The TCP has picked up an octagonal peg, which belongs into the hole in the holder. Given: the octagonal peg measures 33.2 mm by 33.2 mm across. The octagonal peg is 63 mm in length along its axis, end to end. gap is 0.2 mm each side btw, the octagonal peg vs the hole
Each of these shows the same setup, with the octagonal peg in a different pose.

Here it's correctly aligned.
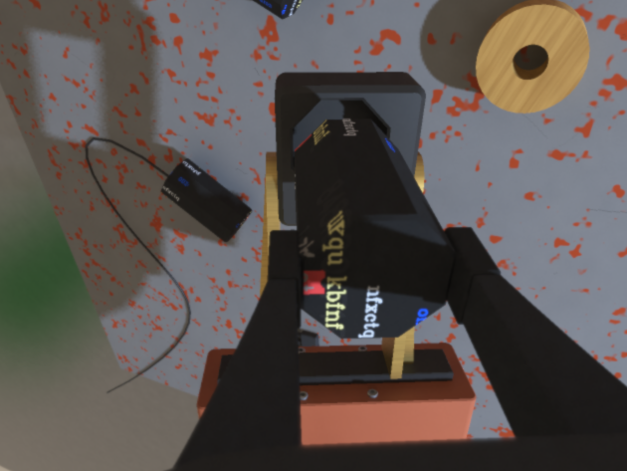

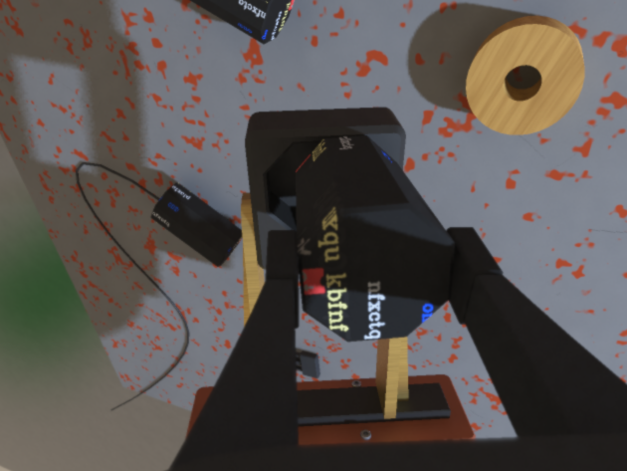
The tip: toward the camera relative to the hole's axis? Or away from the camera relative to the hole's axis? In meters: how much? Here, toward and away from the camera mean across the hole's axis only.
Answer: toward, 0.0007 m
